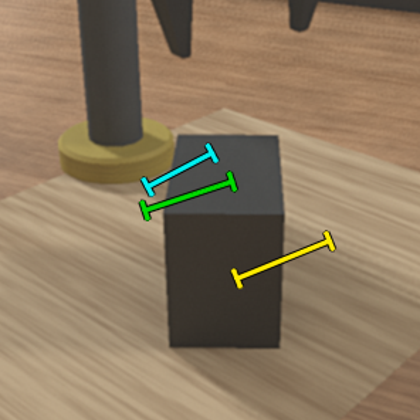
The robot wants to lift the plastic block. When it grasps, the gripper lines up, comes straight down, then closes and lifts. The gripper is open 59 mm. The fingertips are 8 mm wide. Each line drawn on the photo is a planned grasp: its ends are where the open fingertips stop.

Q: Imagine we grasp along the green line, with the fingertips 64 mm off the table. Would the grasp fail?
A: Yes
